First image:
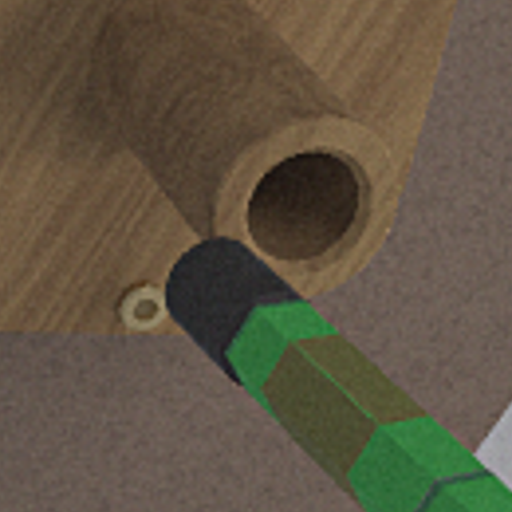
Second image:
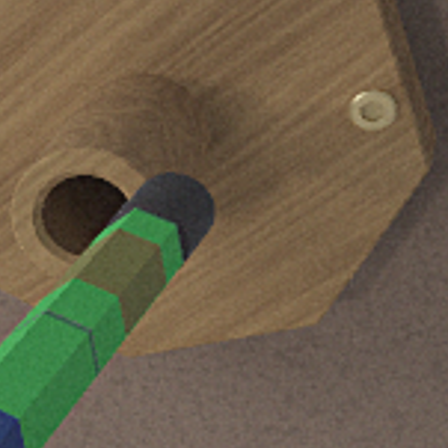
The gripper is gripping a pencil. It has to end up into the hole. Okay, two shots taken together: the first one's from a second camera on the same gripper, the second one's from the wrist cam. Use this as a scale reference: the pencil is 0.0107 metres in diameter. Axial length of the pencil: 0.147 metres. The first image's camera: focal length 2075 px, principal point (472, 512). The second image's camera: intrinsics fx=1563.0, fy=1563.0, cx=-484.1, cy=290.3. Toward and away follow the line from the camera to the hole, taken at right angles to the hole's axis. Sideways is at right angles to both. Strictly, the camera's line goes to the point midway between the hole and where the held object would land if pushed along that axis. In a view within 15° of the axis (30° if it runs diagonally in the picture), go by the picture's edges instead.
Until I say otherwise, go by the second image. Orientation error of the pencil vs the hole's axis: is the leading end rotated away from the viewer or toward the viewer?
Toward
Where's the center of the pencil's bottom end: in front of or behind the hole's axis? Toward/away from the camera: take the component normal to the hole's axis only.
In front
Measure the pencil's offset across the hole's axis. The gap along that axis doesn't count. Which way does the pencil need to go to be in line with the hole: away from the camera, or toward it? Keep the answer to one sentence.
It needs to go away from the camera.
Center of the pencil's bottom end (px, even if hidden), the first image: (207, 281)
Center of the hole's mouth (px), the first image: (307, 212)
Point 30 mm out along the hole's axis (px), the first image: (433, 358)
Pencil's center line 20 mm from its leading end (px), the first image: (300, 370)
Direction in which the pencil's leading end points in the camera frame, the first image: [-0.53, -0.50, 0.68]
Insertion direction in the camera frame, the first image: [-0.45, -0.56, 0.70]
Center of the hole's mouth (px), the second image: (85, 219)
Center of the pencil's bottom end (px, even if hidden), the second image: (176, 206)
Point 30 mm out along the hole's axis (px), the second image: (31, 300)
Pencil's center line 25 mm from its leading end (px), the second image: (119, 275)
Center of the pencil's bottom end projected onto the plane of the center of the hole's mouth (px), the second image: (177, 205)
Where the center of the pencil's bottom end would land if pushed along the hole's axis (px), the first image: (205, 278)
